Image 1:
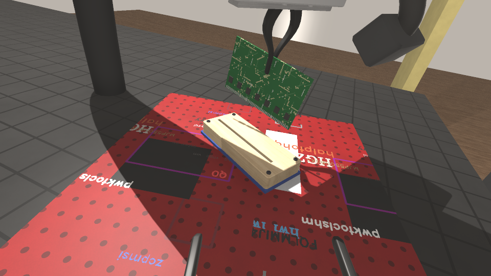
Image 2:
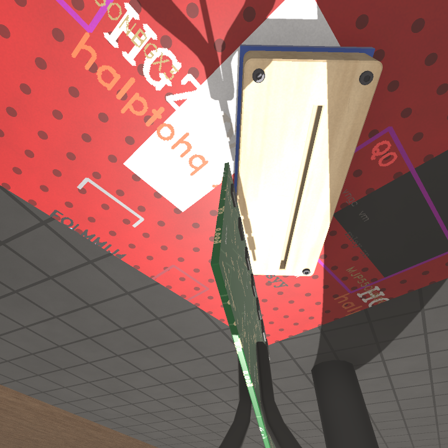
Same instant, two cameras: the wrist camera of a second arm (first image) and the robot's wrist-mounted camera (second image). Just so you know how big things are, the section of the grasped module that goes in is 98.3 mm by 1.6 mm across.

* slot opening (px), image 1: (242, 138)
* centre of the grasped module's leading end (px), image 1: (255, 106)
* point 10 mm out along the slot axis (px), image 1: (243, 130)
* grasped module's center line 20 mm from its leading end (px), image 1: (260, 92)
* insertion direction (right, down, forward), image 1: [-0.11, 0.82, 0.56]
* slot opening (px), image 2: (296, 205)
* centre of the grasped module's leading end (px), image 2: (248, 263)
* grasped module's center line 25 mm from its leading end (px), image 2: (250, 302)
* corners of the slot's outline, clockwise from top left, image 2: (313, 107), (322, 108), (285, 268), (279, 268)
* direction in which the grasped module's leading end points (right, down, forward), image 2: [0.04, -0.49, 0.87]
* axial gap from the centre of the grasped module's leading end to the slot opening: 29.6 mm
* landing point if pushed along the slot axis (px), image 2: (246, 222)
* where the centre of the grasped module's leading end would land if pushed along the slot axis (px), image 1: (251, 127)
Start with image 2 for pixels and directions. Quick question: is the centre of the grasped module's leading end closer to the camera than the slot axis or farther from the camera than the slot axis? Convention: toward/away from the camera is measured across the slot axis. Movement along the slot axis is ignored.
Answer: farther
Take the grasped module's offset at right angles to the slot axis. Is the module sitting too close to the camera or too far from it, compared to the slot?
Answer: Too far
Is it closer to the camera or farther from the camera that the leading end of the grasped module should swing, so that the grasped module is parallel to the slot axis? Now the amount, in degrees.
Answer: 11° closer
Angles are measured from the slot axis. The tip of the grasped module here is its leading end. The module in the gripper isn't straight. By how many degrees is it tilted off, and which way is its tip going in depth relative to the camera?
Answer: 11°, tip away from the camera
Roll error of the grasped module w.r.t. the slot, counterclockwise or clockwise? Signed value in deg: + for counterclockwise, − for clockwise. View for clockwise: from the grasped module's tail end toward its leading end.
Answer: 14
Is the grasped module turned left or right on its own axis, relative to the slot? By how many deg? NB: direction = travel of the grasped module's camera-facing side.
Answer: 14° left
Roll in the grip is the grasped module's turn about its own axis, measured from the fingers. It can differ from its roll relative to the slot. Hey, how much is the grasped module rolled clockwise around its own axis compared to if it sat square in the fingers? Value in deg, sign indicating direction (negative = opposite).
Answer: -13
